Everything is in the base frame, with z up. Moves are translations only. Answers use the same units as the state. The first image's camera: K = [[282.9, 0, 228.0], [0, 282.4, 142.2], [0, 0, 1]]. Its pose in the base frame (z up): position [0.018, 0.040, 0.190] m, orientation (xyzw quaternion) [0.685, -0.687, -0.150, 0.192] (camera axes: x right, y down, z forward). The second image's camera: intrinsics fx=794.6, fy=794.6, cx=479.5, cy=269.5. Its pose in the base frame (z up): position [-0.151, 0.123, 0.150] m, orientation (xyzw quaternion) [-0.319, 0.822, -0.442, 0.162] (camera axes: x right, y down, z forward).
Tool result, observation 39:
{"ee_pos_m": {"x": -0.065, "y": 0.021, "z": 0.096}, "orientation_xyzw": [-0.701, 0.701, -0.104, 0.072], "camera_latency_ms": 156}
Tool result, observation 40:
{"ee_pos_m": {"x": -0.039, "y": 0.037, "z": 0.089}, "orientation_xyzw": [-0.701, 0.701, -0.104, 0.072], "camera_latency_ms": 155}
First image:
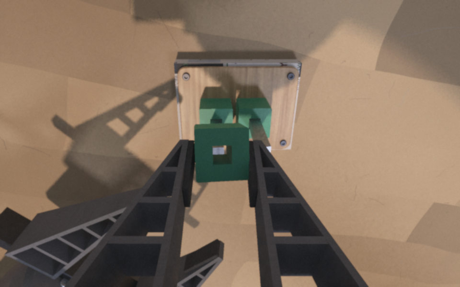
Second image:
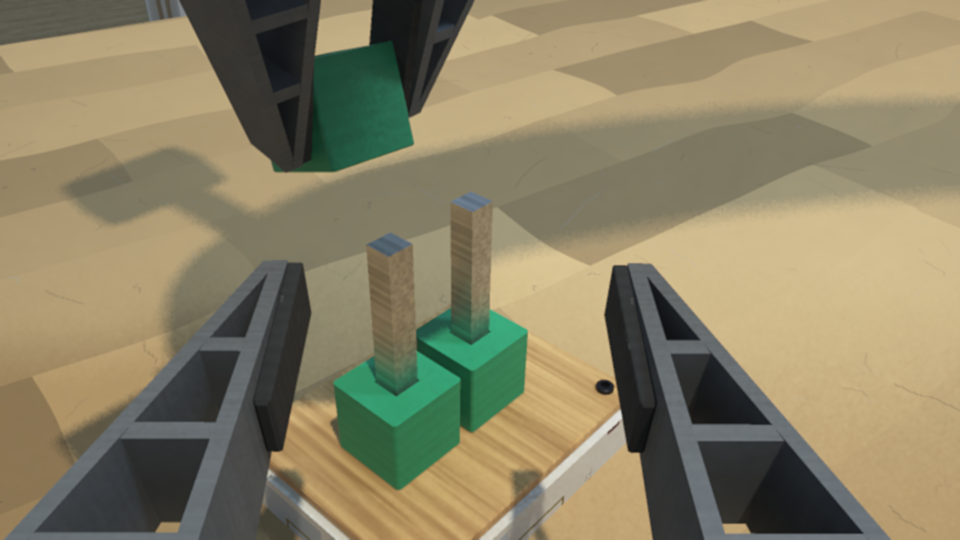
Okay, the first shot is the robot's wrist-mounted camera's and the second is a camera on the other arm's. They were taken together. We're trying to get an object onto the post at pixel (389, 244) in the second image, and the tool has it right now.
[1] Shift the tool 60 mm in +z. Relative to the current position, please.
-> {"x": 0.000, "y": 0.000, "z": 0.060}
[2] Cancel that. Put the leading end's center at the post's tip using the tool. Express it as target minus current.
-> {"x": -0.012, "y": 0.000, "z": -0.014}
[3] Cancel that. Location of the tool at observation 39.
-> {"x": -0.065, "y": 0.021, "z": 0.096}
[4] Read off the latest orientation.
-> [-0.701, 0.701, -0.104, 0.072]
